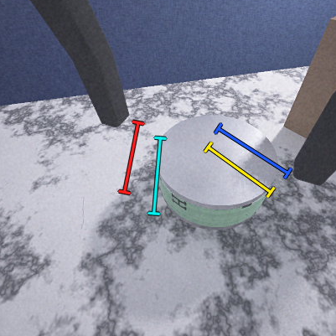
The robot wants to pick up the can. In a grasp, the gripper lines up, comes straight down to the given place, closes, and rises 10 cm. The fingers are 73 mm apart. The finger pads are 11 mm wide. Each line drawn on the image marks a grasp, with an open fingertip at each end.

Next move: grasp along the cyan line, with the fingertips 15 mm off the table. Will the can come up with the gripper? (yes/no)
no
